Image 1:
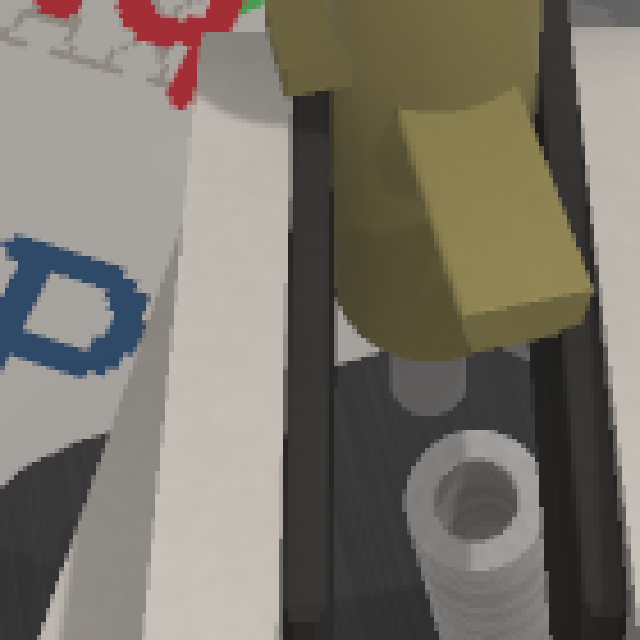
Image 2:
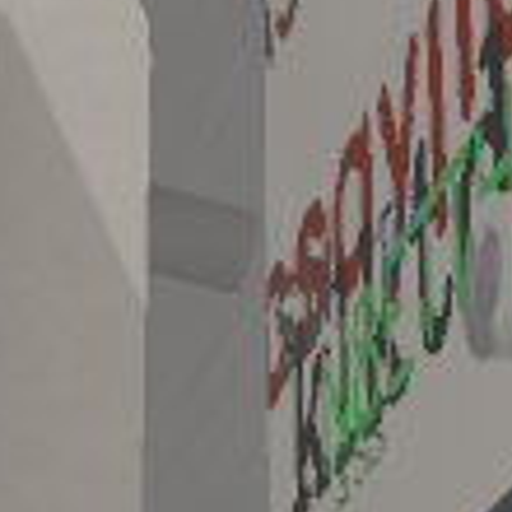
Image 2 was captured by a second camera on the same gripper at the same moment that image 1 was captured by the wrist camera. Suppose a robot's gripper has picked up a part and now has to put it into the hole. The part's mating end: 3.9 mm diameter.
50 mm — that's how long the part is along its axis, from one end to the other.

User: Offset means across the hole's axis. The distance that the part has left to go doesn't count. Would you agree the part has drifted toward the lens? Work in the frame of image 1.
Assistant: No
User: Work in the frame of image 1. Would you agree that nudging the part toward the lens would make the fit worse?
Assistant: No
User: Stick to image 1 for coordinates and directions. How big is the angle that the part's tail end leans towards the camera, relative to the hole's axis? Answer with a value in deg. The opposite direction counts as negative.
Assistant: -8
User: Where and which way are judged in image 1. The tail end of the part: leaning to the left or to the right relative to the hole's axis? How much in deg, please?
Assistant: Right, 8°
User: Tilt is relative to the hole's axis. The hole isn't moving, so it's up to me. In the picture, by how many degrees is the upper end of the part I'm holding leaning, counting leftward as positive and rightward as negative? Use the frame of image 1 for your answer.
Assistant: -8°
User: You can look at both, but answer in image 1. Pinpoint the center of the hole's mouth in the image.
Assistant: (475, 499)
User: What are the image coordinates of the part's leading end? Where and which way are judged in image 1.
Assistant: (428, 383)
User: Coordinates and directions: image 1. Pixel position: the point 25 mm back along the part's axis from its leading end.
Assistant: (433, 50)
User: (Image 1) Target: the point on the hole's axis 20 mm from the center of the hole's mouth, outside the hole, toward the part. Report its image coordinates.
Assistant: (437, 327)
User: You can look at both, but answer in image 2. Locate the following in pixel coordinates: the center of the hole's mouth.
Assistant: (485, 275)
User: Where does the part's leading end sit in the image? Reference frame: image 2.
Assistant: (245, 253)
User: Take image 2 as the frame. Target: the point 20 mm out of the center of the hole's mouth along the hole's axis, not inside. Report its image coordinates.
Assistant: (34, 243)
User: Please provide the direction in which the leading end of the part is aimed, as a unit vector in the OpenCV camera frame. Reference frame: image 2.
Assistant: [0.92, 0.27, 0.29]
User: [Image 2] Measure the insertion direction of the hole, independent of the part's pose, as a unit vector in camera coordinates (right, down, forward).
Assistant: [0.94, 0.08, 0.33]
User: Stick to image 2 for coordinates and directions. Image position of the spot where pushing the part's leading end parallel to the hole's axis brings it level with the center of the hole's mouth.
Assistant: (472, 270)
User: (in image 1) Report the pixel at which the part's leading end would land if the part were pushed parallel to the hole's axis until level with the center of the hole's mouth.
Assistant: (449, 470)
